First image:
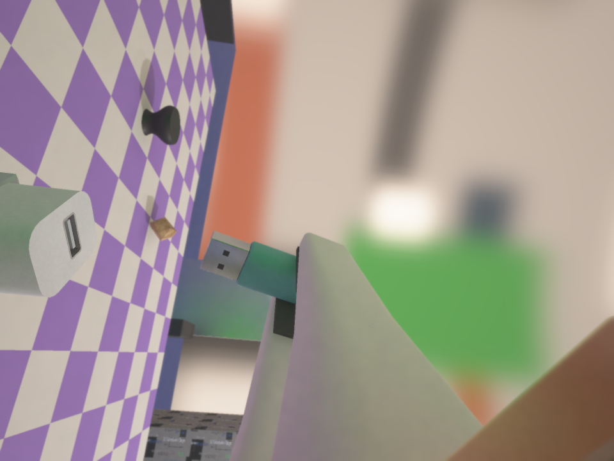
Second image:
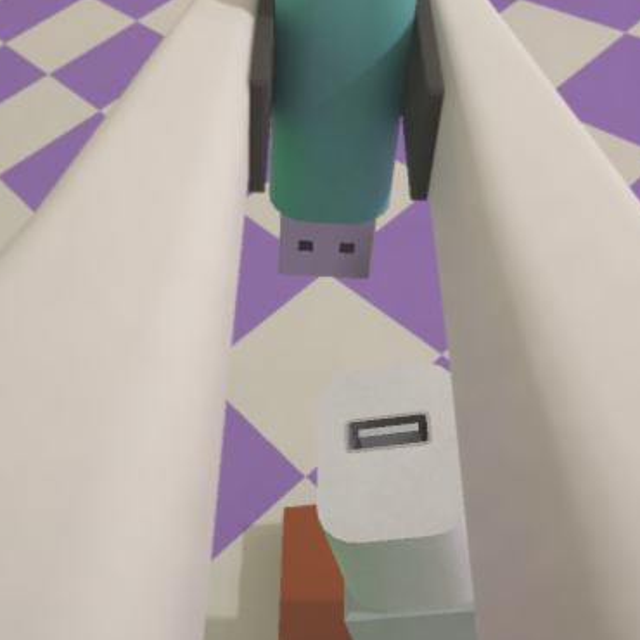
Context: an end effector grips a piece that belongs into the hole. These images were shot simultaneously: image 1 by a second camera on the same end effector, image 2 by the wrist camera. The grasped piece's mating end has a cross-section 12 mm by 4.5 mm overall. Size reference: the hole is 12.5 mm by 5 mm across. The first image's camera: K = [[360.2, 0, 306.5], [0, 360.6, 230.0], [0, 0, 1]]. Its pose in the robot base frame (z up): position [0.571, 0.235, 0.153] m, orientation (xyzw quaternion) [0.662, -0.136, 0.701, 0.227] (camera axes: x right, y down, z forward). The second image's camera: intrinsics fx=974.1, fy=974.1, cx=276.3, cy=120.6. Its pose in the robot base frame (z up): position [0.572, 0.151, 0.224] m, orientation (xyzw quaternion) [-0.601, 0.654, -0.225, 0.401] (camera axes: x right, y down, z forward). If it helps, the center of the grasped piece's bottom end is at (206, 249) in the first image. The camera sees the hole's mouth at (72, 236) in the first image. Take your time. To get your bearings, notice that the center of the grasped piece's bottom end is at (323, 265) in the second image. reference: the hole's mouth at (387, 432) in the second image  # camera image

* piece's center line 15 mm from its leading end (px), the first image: (253, 265)
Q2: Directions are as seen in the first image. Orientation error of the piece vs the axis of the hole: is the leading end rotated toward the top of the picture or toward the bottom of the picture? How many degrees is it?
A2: up, 13°
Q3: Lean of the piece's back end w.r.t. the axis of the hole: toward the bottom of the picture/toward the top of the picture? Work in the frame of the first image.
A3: down
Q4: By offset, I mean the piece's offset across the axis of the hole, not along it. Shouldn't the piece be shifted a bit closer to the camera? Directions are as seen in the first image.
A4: No
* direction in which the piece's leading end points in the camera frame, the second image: [-0.03, 0.80, 0.61]
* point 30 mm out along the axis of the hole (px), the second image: (347, 304)
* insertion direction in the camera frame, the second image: [0.25, 0.78, 0.58]
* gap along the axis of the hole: 40 mm
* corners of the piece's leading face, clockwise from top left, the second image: (279, 251), (368, 255), (369, 280), (278, 275)
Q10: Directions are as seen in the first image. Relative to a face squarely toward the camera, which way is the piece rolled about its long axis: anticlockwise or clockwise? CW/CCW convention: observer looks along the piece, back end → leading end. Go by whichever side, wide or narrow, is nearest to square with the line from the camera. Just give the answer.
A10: anticlockwise
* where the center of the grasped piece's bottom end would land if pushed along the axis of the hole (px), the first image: (69, 235)
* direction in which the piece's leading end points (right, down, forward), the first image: [-0.91, -0.35, -0.22]
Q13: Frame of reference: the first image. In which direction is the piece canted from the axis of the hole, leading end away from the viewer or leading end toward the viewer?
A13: toward
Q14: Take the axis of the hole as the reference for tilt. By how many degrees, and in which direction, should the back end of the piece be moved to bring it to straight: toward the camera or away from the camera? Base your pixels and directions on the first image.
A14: 9°, toward the camera
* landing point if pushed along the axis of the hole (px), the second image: (381, 440)
